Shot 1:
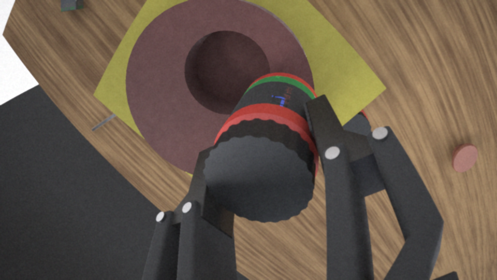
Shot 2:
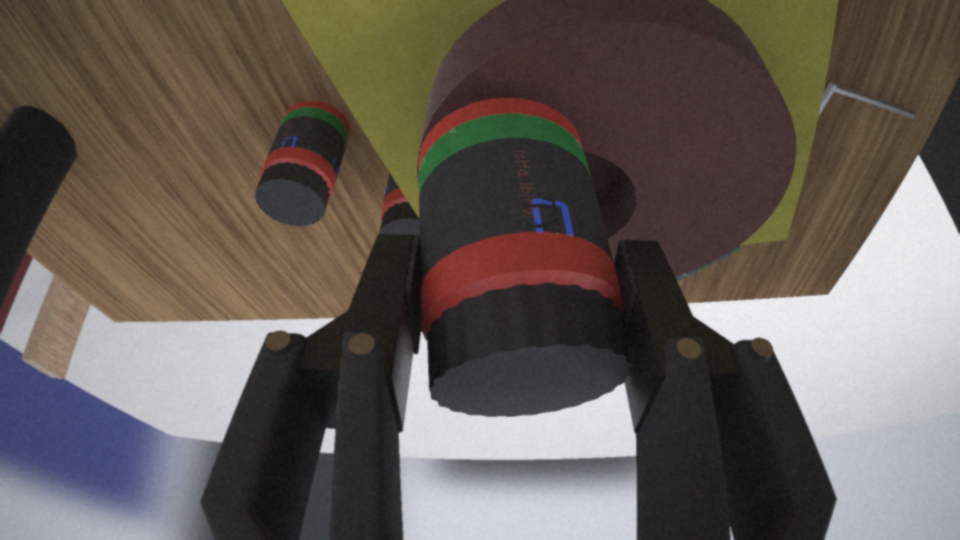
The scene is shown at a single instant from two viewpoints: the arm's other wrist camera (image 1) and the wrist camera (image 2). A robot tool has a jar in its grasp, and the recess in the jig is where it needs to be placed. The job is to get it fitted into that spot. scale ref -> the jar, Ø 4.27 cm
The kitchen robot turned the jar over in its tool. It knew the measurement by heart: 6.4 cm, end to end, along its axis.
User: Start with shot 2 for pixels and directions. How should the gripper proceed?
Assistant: Tilt the jar's back end 7 degrees left, pivoting on its leading end. Move the jar 17 mm right and 32 mm to the far side. Then slide it straight in.
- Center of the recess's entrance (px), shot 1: (226, 74)
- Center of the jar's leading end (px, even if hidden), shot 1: (281, 108)
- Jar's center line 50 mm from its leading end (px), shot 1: (264, 162)
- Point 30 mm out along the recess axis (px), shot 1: (212, 90)
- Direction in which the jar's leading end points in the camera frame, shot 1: [0.23, -0.54, 0.81]
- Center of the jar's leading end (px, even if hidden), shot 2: (500, 156)
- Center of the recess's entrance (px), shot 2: (558, 206)
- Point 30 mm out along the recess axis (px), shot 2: (562, 286)
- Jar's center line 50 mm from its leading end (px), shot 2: (523, 326)
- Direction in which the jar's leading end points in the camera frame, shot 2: [-0.08, -0.85, 0.52]
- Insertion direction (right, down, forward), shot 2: [0.04, -0.85, 0.52]
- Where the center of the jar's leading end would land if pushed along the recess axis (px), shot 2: (500, 133)
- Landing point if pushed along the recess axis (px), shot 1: (281, 102)
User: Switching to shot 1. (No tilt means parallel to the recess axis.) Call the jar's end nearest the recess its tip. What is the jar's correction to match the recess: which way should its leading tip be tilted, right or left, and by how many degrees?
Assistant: Left, 5 degrees
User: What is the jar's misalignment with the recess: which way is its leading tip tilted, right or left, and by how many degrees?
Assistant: Right, 5 degrees
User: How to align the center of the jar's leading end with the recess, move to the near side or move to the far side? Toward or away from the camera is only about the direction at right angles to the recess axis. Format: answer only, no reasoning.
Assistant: Near side
